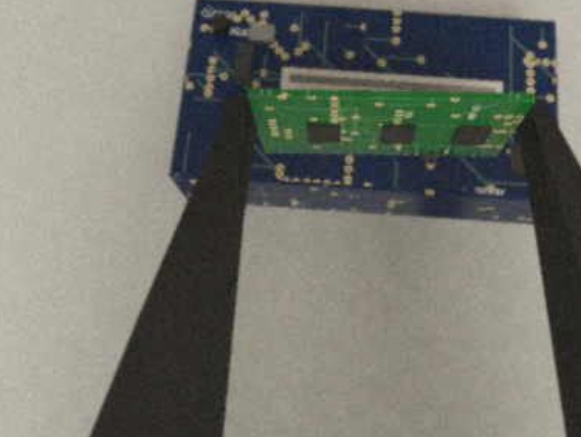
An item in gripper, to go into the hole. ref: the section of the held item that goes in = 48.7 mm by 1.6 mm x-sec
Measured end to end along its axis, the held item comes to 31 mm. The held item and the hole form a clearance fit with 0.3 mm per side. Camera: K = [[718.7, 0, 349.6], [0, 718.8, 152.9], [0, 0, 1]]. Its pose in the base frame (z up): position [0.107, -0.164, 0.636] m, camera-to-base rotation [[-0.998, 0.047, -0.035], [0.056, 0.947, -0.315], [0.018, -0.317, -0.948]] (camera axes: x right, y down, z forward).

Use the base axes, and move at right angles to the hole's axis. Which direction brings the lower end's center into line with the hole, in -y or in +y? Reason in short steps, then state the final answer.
Move right ≈ -0.2 mm, along [-0.97, 0.24, 0.00]
Move away from the camera ≈ 21.6 mm, along [-0.24, -0.97, 0.00]
y: -0.2 × 0.24 + 21.6 × -0.97 = -21.0 mm
=> -y
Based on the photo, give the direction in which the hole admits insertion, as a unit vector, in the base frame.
[0.00, 0.00, -1.00]
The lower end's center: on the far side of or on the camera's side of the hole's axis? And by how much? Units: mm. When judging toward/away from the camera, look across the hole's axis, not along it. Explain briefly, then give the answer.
Lower end at (381, 151), hole at (392, 84)
Gap along the axis ≈ 13.7 mm
Pushed straight in, it lands at (377, 170)
Its miss has a component of 86.8 px towards the camera
Scale that way ≈ 4.01 px/mm
Offset = 86.8 / 4.01 = 21.6 mm
=> 21.6 mm to the camera's side
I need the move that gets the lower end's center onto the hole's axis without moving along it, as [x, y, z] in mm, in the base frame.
[-4.9, -21.0, 0.0]
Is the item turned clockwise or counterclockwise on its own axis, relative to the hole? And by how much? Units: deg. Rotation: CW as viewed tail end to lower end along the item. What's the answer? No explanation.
3 deg counterclockwise
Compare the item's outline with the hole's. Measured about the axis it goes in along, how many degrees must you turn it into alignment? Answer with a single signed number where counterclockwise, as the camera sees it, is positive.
-3 degrees
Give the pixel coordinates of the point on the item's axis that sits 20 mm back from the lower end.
(387, 117)
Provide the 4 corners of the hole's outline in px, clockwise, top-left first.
(289, 73), (495, 87), (495, 96), (288, 82)
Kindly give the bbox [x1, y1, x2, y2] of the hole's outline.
[288, 73, 495, 96]
